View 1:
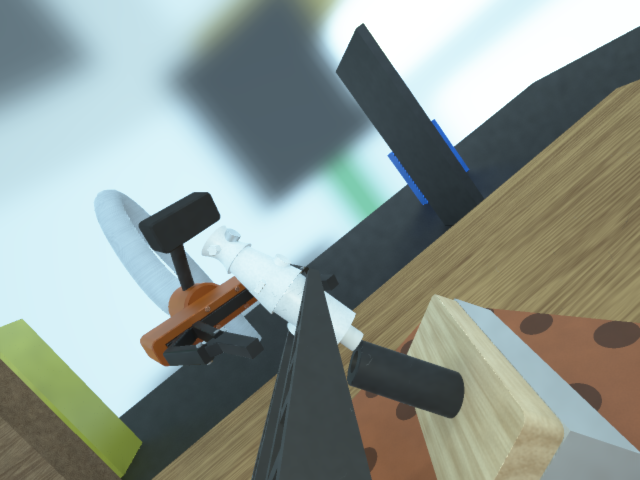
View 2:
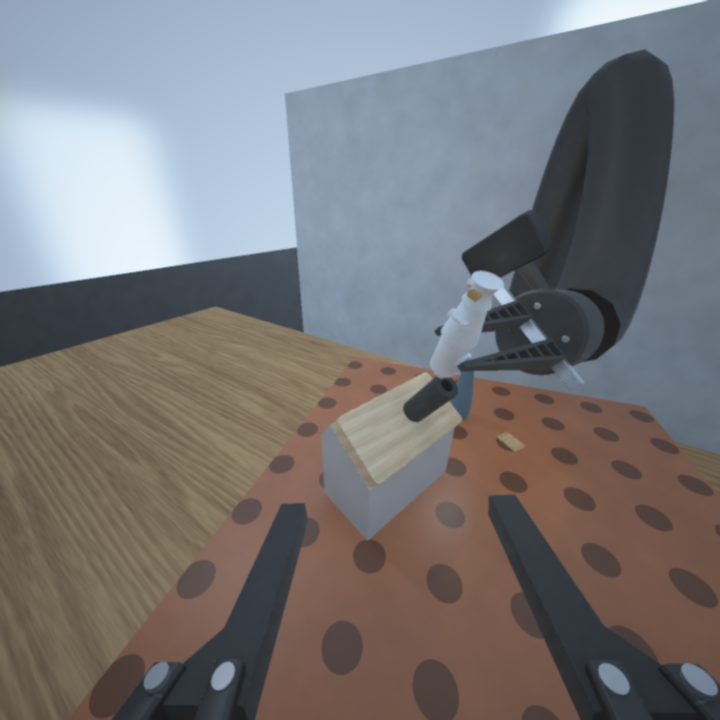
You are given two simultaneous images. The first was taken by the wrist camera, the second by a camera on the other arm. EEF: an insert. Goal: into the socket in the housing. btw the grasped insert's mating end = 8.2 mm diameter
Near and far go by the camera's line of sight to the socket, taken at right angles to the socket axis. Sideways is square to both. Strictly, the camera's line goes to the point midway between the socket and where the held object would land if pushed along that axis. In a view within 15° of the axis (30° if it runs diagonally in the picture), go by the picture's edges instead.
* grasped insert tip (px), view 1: (357, 342)
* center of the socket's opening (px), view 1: (354, 361)
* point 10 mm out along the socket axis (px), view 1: (330, 353)
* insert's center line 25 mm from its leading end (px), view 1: (306, 306)
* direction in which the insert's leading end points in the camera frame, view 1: [0.82, 0.57, -0.07]
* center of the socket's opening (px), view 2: (446, 385)
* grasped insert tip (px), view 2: (440, 373)
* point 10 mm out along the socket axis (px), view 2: (456, 378)
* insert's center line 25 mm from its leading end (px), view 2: (453, 347)
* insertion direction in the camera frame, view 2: [-0.38, 0.53, 0.76]
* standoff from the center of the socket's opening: 2 mm
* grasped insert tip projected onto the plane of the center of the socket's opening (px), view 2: (438, 374)
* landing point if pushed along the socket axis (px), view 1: (361, 343)

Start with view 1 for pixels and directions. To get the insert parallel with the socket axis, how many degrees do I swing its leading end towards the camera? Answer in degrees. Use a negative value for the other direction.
-0.6

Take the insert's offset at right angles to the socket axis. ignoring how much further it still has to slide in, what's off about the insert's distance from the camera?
it's too close

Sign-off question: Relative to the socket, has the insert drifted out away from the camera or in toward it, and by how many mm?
In toward the camera, 4 mm

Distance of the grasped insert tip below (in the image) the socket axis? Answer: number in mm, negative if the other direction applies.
-8

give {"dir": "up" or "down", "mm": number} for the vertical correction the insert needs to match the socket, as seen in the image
{"dir": "down", "mm": 8}

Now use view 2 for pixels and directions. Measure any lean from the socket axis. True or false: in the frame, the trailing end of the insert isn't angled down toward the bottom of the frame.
True

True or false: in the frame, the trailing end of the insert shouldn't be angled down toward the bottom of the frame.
False
